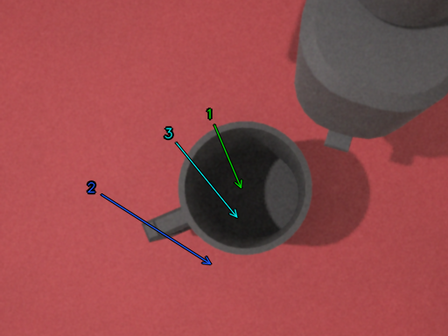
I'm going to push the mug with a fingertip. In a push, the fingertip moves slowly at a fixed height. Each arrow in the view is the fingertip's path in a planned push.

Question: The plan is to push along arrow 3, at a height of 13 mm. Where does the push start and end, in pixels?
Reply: From (176, 142) to (236, 216)

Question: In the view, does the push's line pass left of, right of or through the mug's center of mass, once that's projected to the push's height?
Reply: Left of it

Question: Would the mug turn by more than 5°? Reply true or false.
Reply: true
